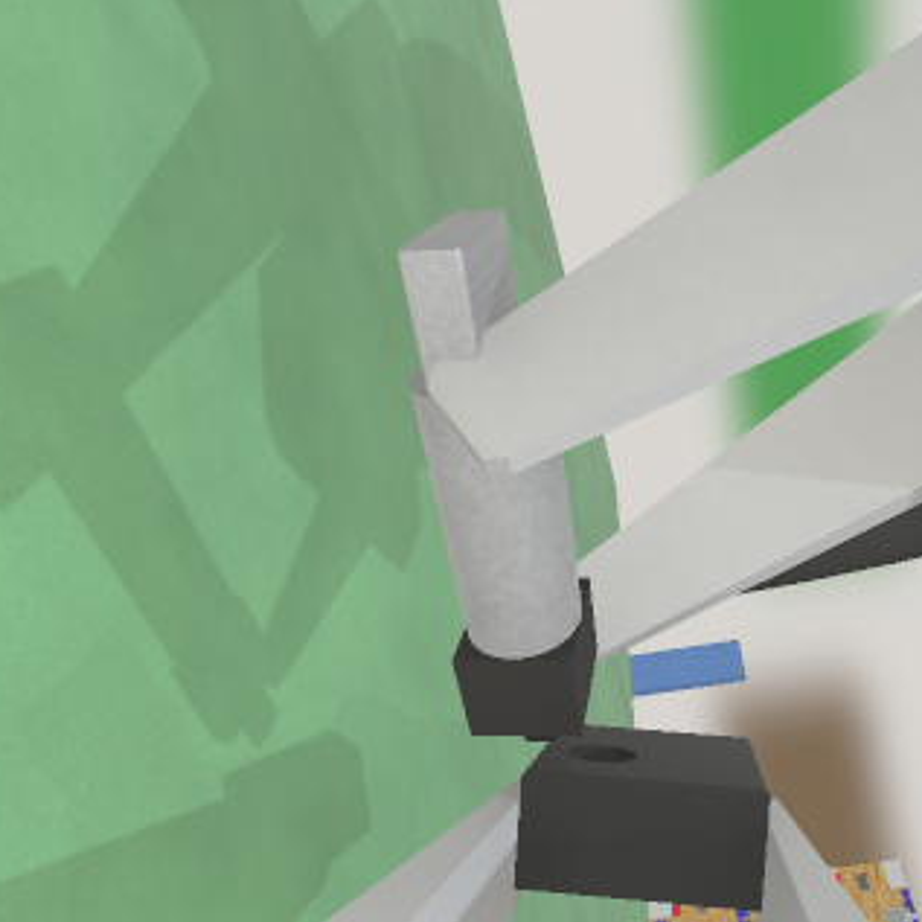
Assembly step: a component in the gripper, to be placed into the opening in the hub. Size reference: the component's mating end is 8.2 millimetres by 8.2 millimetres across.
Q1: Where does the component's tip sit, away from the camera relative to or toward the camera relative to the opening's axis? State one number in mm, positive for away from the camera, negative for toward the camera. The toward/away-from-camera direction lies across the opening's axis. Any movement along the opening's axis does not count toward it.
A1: 1.2
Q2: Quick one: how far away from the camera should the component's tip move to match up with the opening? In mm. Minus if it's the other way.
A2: -1.2
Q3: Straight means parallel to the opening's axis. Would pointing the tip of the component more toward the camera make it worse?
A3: No
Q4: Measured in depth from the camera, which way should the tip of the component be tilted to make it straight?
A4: Toward the camera
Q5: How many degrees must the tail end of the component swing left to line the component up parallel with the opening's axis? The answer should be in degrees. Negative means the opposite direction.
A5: -8.9
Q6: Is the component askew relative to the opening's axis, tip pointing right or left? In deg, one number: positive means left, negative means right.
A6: -8.9
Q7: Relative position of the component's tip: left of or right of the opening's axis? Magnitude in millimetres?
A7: Left, 8.9 mm
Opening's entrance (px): [602, 753]
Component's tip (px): [544, 722]
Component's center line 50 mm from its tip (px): [486, 400]
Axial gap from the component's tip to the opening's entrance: 3.9 mm
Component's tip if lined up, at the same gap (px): [604, 727]
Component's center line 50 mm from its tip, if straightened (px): [567, 384]
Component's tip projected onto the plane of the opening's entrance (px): [542, 748]
